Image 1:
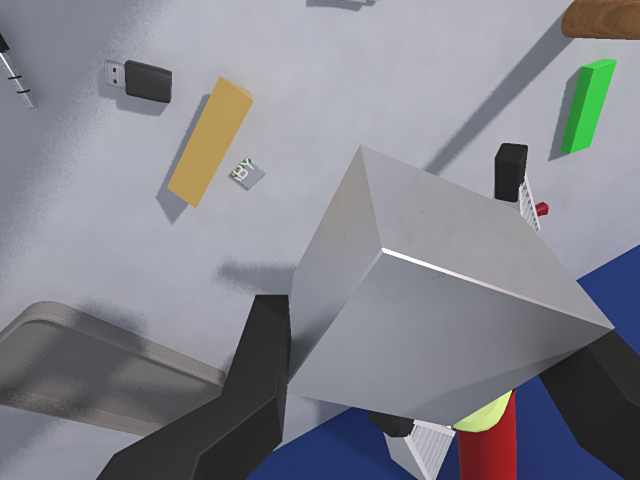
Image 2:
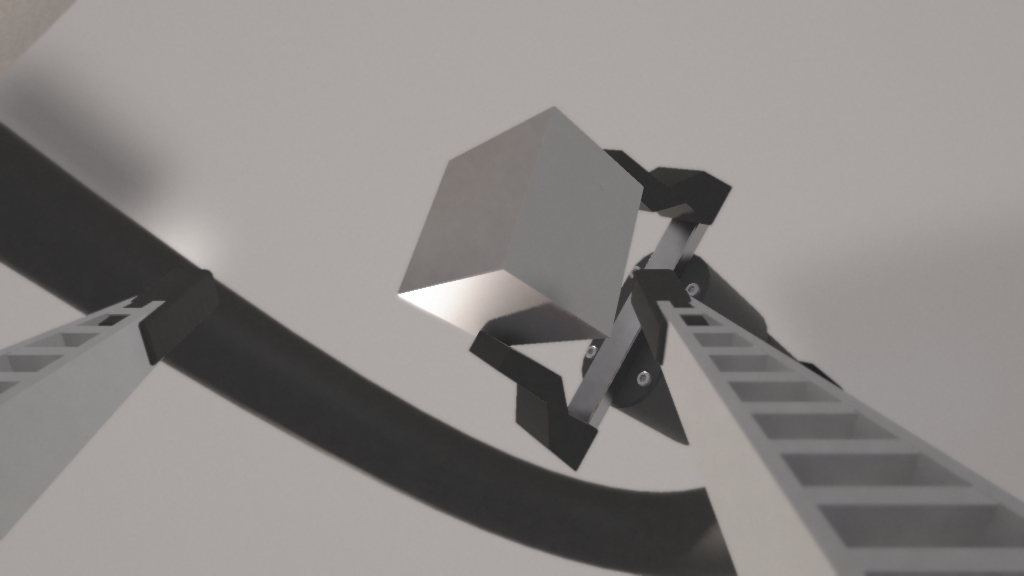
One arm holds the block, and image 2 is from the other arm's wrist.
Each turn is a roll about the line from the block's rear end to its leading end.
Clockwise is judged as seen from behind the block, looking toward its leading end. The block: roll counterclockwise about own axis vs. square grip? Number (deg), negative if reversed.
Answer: -22
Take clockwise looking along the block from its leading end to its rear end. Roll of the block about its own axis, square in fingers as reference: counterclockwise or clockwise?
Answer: counterclockwise
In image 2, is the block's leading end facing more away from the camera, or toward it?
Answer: toward
